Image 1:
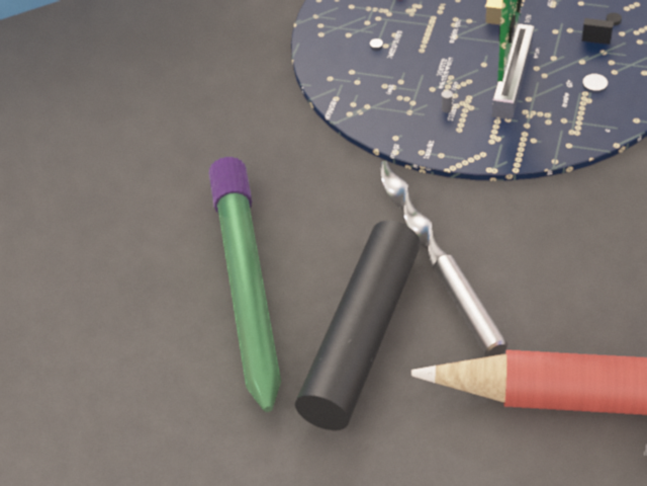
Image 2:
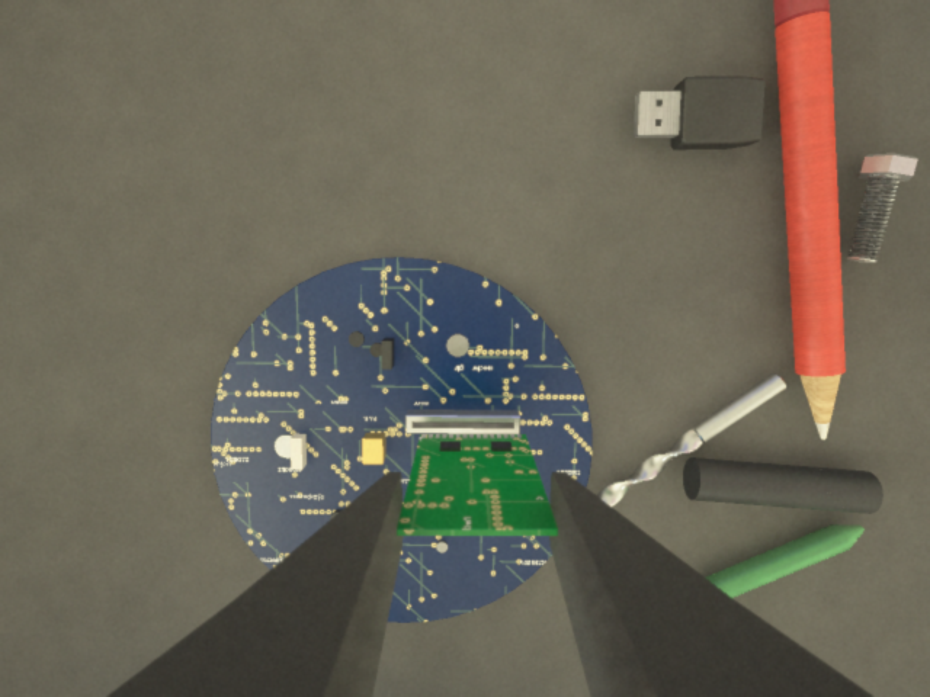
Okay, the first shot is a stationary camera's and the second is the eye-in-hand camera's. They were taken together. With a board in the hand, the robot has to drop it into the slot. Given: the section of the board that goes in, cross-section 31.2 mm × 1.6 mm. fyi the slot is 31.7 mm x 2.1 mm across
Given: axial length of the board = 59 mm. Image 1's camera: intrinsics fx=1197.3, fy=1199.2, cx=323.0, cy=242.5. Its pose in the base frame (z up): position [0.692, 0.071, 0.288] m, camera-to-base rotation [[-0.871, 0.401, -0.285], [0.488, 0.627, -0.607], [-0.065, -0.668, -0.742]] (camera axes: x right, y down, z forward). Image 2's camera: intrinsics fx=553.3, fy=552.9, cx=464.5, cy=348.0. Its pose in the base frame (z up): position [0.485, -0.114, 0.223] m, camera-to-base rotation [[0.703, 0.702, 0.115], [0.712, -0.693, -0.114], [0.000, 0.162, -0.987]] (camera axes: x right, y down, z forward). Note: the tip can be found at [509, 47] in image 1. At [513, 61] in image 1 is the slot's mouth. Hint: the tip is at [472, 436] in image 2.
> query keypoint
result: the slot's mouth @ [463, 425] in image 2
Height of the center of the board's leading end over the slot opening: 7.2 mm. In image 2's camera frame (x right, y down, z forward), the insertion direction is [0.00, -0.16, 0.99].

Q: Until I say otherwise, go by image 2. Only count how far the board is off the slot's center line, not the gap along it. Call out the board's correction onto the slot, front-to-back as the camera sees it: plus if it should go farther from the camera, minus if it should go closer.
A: -1.2 mm
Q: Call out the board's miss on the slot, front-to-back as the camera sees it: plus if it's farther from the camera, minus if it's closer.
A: +1.2 mm
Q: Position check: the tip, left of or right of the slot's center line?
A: right
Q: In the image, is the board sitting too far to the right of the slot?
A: Yes
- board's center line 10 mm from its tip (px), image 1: [511, 20]
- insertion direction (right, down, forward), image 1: [0.06, 0.67, 0.74]
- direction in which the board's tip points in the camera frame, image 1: [0.06, 0.67, 0.74]
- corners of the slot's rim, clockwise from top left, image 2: [411, 421], [514, 422], [514, 429], [411, 428]
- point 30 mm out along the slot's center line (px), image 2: [462, 460]
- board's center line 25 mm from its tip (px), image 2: [474, 467]
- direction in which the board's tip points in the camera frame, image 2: [0.00, -0.16, 0.99]
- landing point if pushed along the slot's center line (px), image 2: [472, 428]
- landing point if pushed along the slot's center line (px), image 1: [508, 67]
